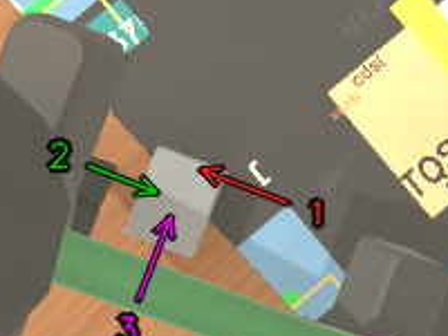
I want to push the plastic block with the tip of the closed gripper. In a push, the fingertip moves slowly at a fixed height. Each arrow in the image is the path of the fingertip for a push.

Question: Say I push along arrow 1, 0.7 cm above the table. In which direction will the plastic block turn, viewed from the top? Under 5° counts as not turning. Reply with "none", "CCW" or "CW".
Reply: CCW
